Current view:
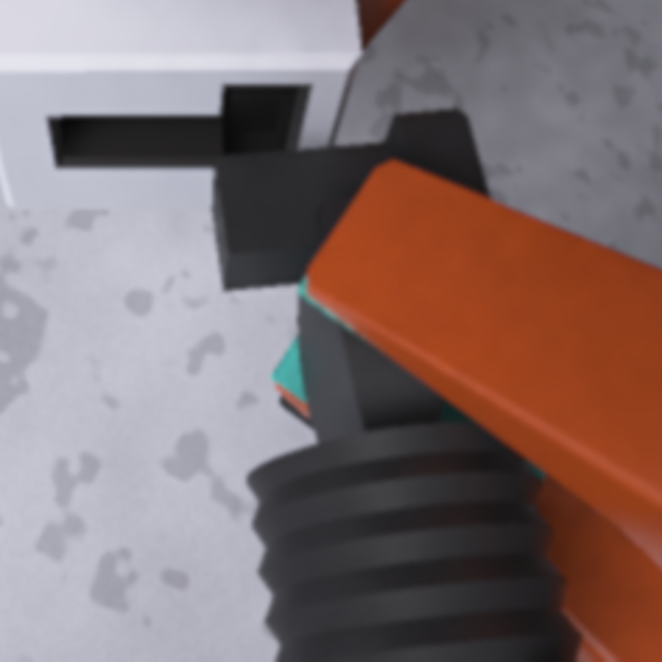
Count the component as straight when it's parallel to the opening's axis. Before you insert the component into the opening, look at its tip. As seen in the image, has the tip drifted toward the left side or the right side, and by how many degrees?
The left side, 6 degrees

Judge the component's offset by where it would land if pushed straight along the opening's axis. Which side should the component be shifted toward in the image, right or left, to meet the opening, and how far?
Left, 15.7 mm

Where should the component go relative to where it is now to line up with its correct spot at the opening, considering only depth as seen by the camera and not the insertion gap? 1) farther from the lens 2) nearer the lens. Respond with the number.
2

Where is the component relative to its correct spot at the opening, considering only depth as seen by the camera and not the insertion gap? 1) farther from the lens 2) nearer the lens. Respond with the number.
1
